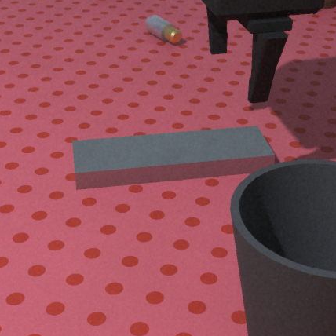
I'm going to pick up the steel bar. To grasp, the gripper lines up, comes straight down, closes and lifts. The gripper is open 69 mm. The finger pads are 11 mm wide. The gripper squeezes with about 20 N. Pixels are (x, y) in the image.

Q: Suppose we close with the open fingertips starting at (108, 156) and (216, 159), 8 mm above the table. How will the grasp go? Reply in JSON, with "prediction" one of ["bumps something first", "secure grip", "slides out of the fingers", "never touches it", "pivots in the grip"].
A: {"prediction": "bumps something first"}
